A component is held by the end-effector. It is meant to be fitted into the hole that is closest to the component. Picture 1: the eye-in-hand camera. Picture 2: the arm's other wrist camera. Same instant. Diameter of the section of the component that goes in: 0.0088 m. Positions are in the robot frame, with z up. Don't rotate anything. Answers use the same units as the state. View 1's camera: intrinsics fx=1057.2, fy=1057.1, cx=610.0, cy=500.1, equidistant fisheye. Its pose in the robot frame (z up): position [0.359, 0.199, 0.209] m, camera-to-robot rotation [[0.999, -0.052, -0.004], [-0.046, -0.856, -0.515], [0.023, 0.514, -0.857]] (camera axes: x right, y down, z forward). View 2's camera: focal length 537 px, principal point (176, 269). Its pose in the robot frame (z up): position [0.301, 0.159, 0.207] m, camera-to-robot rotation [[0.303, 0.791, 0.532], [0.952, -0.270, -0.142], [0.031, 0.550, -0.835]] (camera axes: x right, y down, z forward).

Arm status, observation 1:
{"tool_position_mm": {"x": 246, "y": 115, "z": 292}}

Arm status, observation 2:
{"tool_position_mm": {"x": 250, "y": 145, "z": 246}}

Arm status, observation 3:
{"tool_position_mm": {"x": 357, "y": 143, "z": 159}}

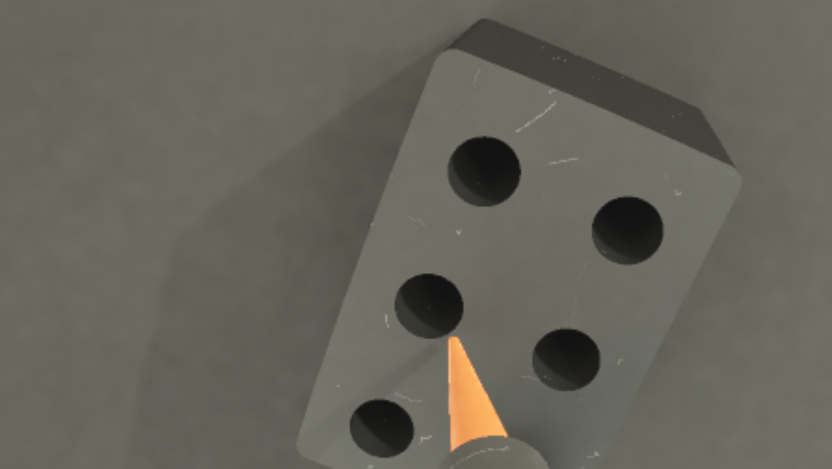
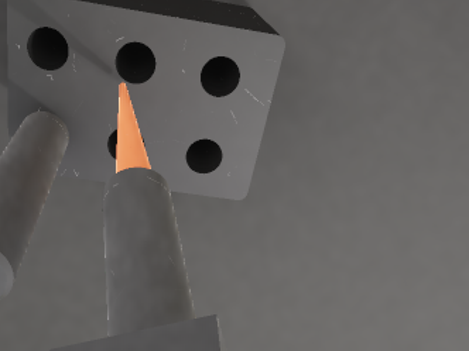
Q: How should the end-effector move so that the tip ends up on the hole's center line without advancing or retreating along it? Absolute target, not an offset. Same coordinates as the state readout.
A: {"x": 353, "y": 148, "z": 159}
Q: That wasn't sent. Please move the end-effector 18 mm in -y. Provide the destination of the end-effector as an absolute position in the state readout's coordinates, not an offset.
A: {"x": 357, "y": 125, "z": 159}
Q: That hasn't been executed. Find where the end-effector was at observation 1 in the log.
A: {"x": 246, "y": 115, "z": 292}
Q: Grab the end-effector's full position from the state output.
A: {"x": 357, "y": 143, "z": 159}
